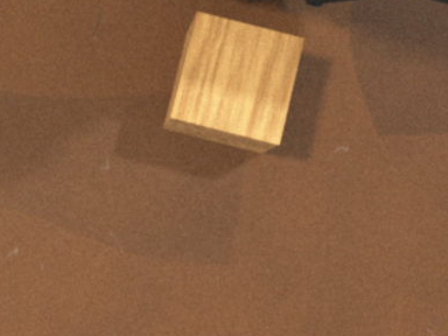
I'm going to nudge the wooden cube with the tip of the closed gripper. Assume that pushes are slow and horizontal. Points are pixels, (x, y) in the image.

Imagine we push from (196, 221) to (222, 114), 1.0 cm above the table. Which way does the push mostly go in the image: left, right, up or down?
up

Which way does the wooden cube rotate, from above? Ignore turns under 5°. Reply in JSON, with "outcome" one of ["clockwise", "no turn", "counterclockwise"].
{"outcome": "no turn"}
